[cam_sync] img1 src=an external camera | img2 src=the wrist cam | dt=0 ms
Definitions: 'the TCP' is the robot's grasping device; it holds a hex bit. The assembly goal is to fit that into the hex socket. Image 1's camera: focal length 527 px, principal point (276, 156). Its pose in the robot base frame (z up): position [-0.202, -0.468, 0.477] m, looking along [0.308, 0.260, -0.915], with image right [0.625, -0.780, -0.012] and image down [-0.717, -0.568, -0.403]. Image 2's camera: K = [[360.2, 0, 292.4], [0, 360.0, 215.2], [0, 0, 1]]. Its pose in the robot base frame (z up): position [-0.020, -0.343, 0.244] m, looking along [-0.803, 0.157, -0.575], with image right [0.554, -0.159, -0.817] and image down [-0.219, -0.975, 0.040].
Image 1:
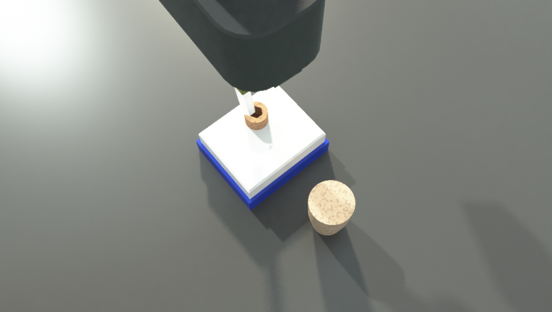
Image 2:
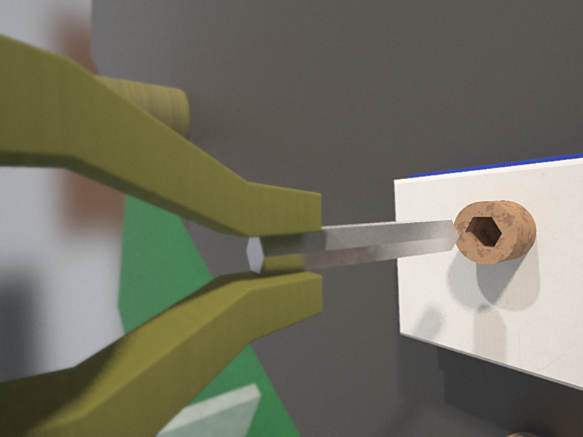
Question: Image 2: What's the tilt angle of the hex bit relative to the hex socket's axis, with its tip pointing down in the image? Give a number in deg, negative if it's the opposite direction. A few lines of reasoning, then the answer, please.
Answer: Tip at (445, 234)
50 mm back along its center line: (283, 250)
If it were straight, that would be at (296, 252)
The difference has a component of 3.6 px up in the image
At about 5.05 px/mm, that's 3.6 / 5.05 = 0.7 mm
Its back end leans asin(0.7 / 50) = 1° that way, so its tip points down in the image
Answer: 1
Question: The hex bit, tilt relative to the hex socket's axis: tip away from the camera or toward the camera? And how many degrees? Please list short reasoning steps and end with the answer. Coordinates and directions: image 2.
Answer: Tip at (445, 234)
50 mm back along its center line: (283, 250)
If it were straight, that would be at (296, 252)
The difference has a component of 13.5 px away from the camera
At about 2.83 px/mm, that's 13.5 / 2.83 = 4.8 mm
Its back end leans asin(4.8 / 50) = 6° that way, so its tip points toward the camera
Answer: toward, 6 degrees
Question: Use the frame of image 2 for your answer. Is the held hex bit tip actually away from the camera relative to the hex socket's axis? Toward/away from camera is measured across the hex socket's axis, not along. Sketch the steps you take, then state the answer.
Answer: Image 2: tip at (445, 234), hex socket at (482, 232)
Image 1: tip at (249, 110), hex socket at (255, 112)
Let g be the gap along the axis, d the offset away from image 2's camera, and s the offset downward in image 2
s ≈ -0.9 mm
In image 2 it looks 9.0 mm out along the axis: 0.46 g + 0.89 d + 0.01 s = 9.0
In image 1 it looks 1.8 mm out along the axis: 0.48 g - 0.59 d - 0.65 s = 1.8
Solving: g = 9.2 mm, d = 5.4 mm
Answer: yes
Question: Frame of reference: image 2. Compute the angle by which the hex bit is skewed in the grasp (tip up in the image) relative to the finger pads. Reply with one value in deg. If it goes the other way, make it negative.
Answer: 0
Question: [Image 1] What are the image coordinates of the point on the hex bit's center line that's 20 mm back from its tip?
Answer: (245, 97)
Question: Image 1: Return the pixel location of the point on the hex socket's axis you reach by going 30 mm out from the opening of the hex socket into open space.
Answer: (253, 90)
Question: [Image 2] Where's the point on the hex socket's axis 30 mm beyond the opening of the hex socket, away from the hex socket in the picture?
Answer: (414, 241)
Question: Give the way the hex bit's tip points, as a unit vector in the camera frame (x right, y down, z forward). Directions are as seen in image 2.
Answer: [0.87, -0.04, 0.49]
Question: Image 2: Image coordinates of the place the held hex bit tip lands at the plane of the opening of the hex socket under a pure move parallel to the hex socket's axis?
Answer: (463, 232)
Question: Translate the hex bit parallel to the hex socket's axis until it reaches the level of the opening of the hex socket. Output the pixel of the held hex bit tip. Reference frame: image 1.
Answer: (249, 116)
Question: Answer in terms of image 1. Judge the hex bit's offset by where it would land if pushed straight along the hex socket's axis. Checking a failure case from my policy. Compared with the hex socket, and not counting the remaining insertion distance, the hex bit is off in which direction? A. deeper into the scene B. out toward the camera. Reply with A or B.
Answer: B
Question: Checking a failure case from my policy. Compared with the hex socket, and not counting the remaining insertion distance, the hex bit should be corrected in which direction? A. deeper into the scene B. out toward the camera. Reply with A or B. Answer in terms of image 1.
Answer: A
